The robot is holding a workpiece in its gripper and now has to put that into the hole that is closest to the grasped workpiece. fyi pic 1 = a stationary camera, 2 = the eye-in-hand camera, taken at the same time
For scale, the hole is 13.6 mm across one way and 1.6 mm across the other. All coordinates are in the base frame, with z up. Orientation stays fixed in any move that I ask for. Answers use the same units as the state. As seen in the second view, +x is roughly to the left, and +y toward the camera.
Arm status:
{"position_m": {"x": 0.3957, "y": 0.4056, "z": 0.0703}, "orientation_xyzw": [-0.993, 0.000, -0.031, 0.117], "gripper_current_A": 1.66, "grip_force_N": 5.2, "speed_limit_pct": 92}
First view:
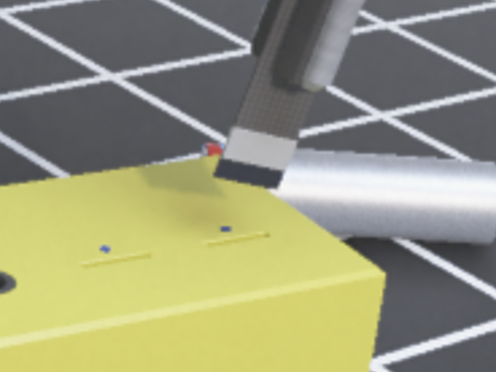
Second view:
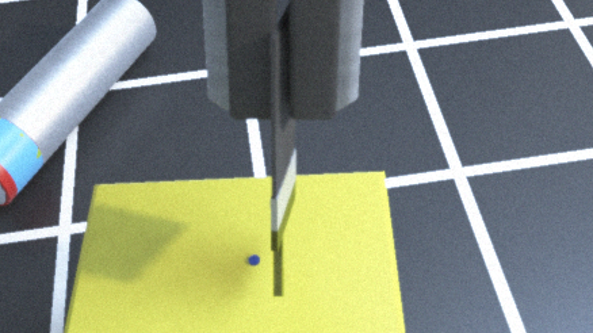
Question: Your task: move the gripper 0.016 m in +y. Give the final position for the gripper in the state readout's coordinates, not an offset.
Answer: {"x": 0.3957, "y": 0.4216, "z": 0.0703}

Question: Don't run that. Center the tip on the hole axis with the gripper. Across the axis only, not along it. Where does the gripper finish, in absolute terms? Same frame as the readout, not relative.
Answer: {"x": 0.3975, "y": 0.4043, "z": 0.0703}
